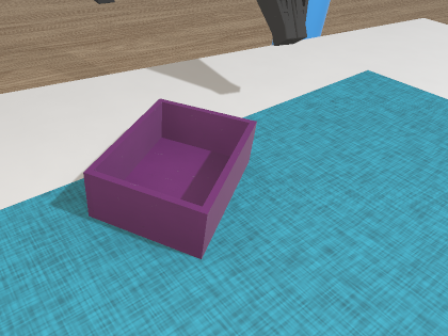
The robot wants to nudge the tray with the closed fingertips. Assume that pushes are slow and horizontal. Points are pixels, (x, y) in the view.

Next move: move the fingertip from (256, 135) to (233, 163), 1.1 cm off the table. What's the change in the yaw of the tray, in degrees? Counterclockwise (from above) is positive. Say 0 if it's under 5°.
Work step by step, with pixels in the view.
In the view, it goes mostly down.
The center of mass is at (176, 171).
The push's line passes right of the center of mass.
Pushing down, right of the center of mass, turns it clockwise.
Answer: -16
